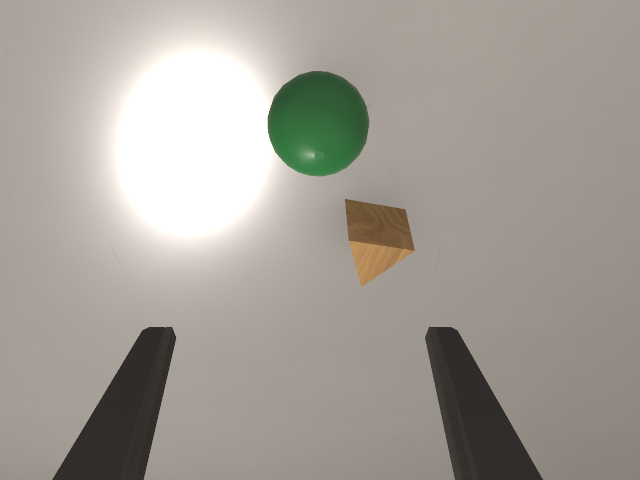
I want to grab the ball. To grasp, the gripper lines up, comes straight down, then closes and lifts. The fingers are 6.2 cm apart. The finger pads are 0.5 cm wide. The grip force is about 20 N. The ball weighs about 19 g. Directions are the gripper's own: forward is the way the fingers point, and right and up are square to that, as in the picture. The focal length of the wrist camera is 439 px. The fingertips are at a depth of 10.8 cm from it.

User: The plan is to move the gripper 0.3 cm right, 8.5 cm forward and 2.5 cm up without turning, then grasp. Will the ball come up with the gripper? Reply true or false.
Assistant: false
